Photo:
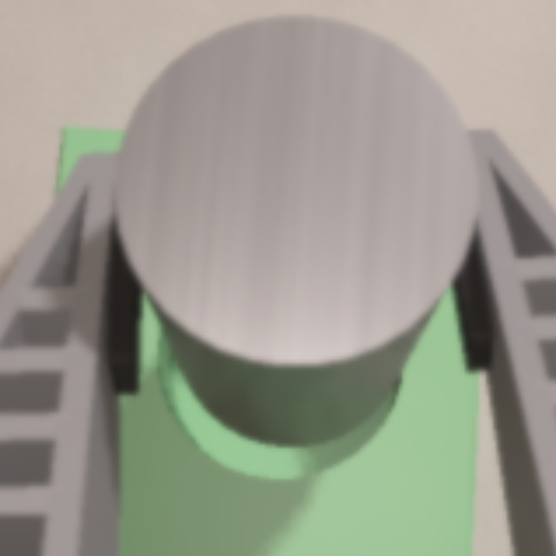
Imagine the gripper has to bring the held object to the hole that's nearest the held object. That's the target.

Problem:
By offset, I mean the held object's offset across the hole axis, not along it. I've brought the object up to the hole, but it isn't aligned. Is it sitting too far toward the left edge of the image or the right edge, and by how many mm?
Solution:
The right edge, 1.4 mm
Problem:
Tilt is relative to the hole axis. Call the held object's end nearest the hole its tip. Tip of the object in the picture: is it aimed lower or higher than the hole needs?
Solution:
lower
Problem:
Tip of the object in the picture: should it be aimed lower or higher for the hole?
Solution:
higher
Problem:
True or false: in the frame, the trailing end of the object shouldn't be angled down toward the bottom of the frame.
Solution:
False
